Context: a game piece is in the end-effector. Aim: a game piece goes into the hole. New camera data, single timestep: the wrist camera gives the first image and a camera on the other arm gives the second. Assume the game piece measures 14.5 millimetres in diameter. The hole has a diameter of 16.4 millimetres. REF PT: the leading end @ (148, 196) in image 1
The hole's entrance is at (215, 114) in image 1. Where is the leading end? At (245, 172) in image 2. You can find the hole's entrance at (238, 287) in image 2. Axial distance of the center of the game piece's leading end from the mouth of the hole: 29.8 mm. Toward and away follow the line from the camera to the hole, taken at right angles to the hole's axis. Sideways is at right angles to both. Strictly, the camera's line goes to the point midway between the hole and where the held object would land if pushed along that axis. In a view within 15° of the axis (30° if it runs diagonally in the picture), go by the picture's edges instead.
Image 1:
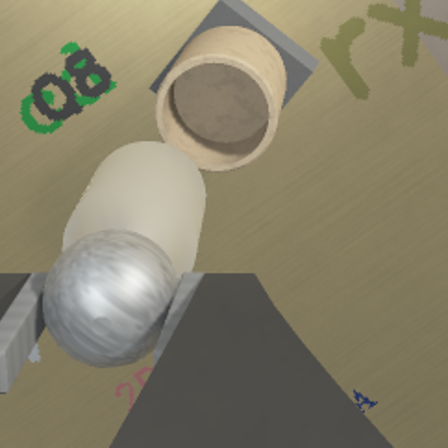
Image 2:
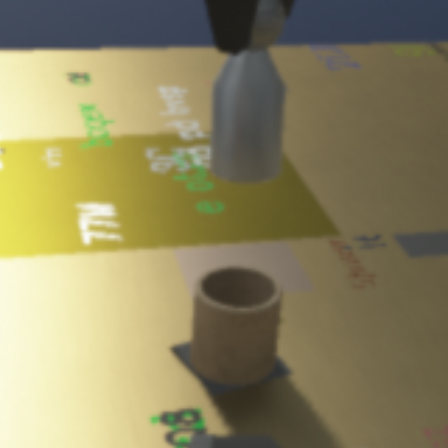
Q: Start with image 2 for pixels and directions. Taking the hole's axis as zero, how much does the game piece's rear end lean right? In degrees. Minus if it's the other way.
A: -2
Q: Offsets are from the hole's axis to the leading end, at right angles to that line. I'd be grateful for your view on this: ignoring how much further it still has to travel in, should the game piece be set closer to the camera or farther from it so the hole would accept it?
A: farther
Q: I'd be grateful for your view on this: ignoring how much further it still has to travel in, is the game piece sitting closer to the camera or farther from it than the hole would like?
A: closer
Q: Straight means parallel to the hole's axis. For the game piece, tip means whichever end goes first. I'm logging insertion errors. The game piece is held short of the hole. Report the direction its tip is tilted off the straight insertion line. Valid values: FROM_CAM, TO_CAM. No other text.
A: TO_CAM
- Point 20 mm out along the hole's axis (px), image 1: (195, 160)
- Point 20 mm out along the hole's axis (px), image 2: (245, 205)
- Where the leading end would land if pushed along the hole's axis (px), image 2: (235, 298)
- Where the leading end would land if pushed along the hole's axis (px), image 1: (186, 120)
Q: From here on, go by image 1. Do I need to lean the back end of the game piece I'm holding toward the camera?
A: No.
